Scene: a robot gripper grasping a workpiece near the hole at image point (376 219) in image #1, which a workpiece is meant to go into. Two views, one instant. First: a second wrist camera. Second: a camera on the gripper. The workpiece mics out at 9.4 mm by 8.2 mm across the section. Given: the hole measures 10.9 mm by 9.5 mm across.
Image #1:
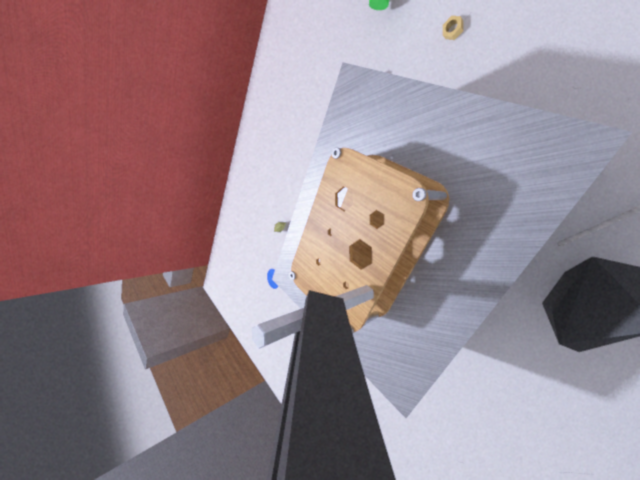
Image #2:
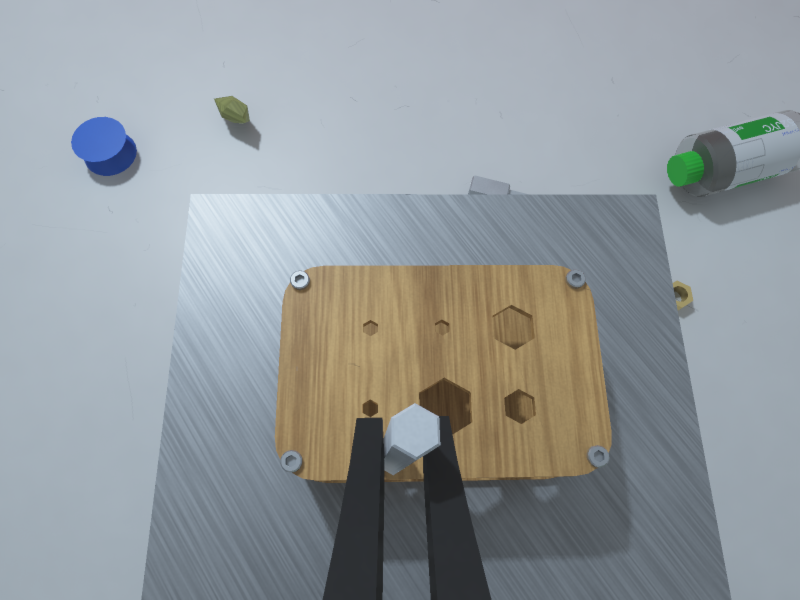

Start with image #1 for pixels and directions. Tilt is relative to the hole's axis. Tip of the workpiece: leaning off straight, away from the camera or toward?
Away
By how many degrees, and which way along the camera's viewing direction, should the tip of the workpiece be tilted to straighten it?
1.7° toward the camera
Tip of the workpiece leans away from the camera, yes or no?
Yes
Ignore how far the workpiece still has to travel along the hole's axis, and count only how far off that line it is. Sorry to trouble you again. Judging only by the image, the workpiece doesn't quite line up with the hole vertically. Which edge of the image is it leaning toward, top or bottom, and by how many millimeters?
Bottom, 38.1 mm
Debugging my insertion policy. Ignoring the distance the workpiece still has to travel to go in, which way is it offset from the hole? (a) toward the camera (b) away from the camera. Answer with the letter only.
b
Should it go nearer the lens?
Yes
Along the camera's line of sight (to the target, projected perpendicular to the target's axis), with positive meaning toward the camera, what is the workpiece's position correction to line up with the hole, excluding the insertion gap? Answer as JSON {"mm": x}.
{"mm": 18.6}
